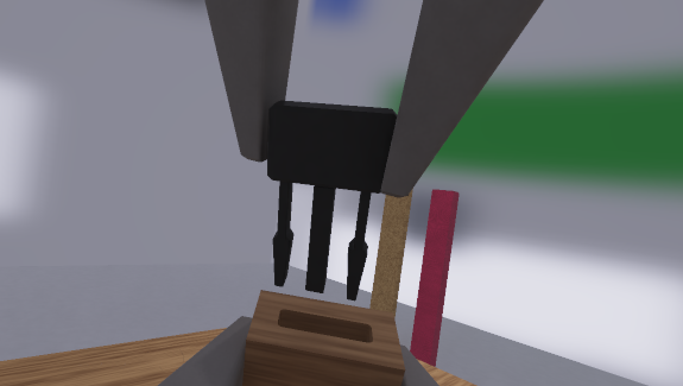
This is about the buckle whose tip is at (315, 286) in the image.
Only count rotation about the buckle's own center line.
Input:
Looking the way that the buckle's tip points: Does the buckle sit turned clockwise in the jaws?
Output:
no
